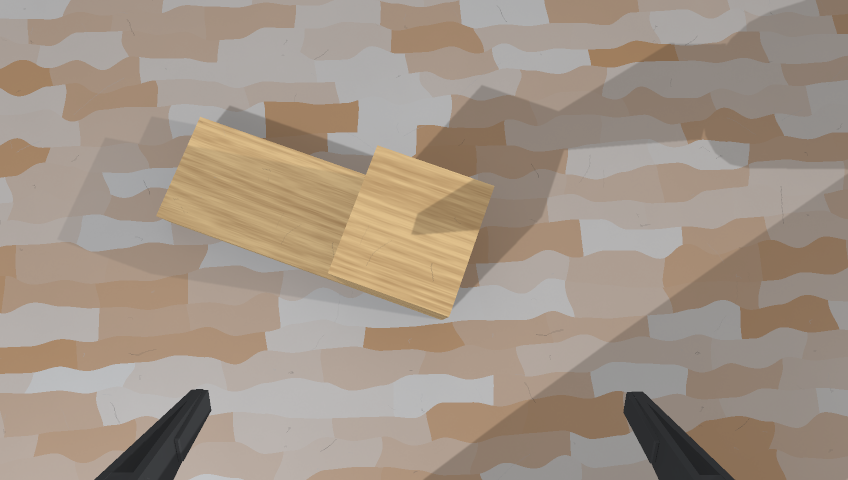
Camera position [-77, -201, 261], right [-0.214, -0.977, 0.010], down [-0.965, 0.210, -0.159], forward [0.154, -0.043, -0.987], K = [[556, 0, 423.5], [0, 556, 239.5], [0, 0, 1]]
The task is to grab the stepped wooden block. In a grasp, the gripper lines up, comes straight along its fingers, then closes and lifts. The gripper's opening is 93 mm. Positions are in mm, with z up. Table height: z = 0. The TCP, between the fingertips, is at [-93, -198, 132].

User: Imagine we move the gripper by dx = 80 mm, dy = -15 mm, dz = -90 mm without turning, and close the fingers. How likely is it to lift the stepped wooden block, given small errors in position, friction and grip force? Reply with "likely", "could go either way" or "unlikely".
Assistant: likely

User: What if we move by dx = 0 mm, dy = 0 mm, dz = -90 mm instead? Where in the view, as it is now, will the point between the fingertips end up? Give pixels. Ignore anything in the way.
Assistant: [418, 371]

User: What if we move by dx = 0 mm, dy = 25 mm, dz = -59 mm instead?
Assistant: [342, 395]
